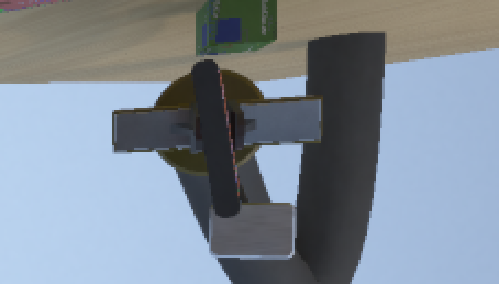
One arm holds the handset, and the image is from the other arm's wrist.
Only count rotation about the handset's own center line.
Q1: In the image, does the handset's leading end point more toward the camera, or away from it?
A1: toward
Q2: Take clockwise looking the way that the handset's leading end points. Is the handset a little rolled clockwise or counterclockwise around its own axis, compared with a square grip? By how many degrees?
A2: clockwise, 8 degrees
